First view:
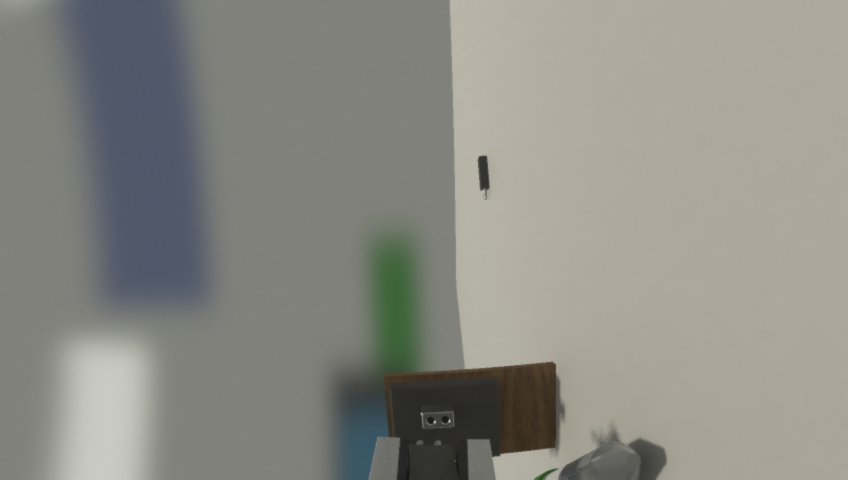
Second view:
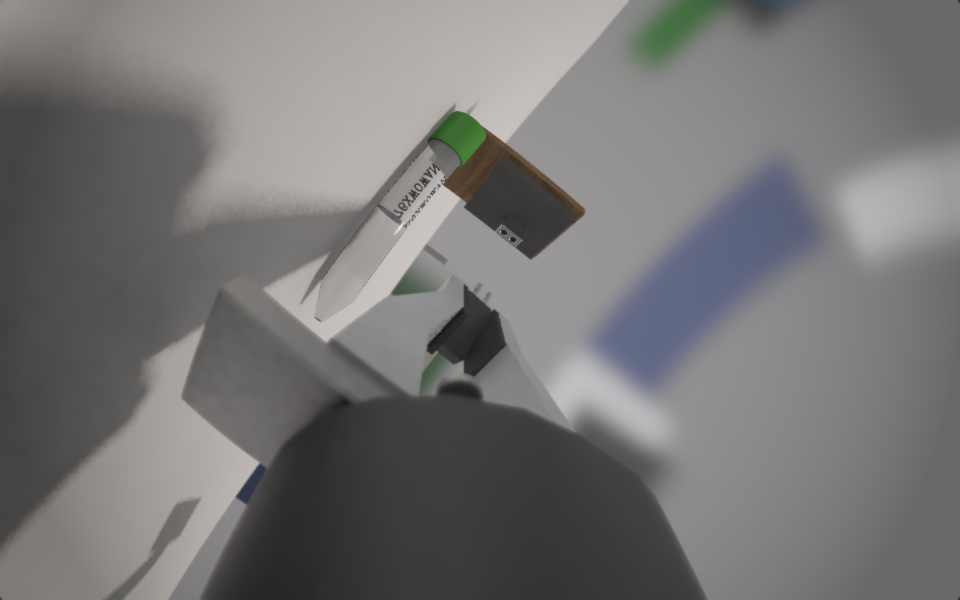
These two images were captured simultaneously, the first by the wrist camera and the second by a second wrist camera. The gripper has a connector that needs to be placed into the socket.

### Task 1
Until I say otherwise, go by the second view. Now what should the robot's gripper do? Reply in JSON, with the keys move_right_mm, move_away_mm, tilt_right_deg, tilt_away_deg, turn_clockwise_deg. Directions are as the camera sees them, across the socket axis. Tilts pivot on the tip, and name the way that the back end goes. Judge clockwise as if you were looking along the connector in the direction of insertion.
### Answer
{"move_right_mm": -1.8, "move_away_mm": -4.2, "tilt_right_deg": 3, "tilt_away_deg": 1, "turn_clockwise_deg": -5}

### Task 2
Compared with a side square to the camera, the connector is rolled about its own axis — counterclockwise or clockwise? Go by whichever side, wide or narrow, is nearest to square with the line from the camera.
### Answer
Clockwise

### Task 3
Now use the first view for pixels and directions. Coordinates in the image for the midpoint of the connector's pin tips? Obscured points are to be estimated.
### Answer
(429, 443)

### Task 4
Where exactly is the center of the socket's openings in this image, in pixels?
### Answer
(438, 420)

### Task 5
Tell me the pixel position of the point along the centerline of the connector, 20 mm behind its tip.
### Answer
(432, 474)

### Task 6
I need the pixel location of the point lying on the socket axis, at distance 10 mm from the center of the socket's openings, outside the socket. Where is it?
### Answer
(438, 430)

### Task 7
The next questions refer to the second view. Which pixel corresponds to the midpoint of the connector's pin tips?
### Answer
(484, 289)

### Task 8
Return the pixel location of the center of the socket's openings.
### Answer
(508, 236)

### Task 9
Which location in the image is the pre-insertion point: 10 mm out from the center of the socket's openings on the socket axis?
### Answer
(500, 250)

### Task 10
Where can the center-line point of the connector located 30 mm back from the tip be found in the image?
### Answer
(448, 347)

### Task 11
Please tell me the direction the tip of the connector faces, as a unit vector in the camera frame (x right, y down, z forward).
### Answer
[0.40, -0.66, 0.64]

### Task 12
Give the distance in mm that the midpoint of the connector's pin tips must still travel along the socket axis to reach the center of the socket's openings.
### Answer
28.7 mm

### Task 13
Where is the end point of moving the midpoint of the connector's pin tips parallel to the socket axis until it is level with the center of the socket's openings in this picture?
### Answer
(508, 245)

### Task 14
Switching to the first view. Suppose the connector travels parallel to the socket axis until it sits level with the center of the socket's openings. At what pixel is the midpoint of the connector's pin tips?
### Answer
(429, 411)
